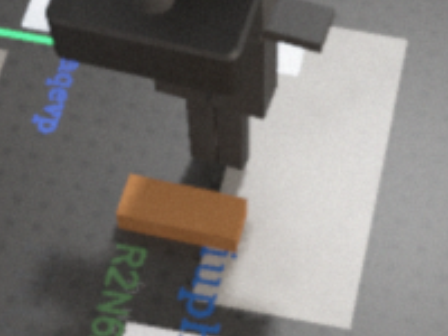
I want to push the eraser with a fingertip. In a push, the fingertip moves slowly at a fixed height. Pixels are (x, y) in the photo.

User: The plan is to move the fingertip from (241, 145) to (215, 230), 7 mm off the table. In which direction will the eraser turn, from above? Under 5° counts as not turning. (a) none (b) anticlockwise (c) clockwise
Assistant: c
